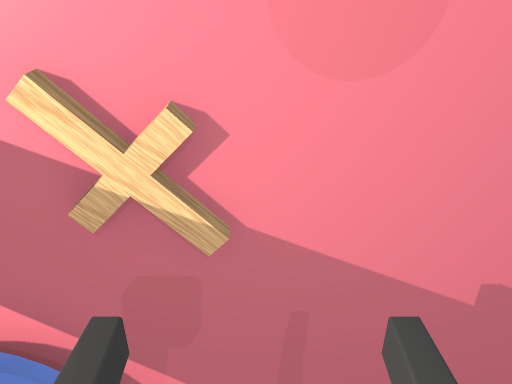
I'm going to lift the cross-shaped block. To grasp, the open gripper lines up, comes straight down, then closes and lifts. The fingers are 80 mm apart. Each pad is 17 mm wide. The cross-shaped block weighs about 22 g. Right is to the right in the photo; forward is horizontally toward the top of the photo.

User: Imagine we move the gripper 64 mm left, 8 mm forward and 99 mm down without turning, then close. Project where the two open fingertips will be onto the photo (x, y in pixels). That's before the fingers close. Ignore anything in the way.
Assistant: (50, 174) and (207, 174)

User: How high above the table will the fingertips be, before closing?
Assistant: 7 mm

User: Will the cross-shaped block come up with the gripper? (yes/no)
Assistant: yes

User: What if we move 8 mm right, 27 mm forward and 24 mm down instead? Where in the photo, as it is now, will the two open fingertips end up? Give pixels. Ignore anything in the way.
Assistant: (157, 220) and (400, 220)
